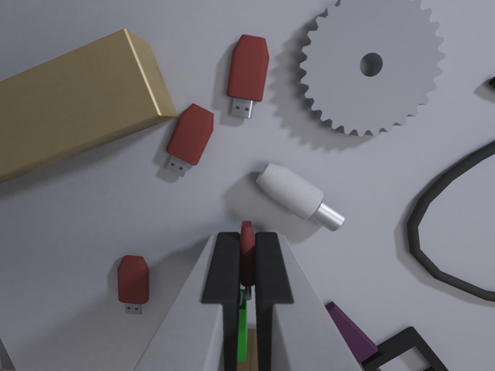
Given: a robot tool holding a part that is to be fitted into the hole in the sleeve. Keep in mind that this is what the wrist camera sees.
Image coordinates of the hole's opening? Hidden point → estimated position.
(237, 298)

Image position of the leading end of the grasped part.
(248, 295)

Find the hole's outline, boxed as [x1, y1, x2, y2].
[232, 292, 241, 305]

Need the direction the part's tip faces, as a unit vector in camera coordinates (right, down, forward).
[0.02, 0.99, 0.14]

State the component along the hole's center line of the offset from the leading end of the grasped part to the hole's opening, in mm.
4 mm

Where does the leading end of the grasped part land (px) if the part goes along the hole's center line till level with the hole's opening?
(248, 303)

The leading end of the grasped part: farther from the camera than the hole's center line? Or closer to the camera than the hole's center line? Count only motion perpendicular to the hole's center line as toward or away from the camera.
Closer

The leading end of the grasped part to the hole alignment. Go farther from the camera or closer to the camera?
Farther

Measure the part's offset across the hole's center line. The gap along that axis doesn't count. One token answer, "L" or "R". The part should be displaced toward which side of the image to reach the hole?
L

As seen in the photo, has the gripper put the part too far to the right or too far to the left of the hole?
It has put it too far to the right.

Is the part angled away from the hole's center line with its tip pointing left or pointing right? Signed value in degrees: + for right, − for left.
1

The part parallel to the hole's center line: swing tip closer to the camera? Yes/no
No

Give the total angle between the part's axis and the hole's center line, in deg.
5 degrees
